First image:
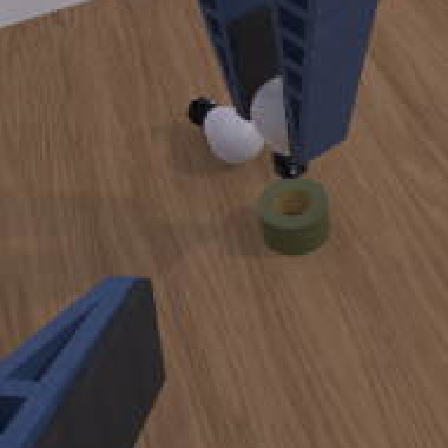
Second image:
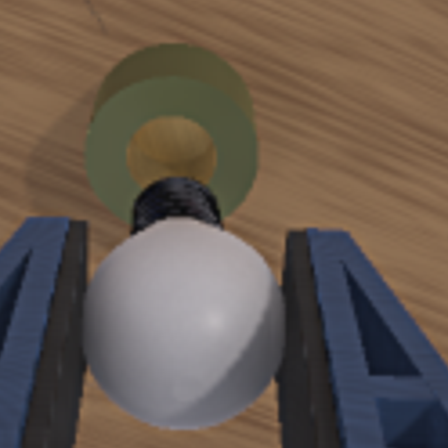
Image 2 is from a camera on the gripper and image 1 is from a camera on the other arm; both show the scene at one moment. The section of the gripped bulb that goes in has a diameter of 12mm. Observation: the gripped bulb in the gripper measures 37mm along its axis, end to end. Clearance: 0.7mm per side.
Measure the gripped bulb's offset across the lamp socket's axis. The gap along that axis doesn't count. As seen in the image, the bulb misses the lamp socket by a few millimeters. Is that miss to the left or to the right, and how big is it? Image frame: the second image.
To the right, 1 mm
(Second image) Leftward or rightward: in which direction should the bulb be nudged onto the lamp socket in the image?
Leftward
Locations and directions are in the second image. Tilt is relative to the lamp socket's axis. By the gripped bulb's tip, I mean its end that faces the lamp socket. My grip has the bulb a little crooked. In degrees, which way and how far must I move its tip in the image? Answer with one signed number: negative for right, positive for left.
-3°
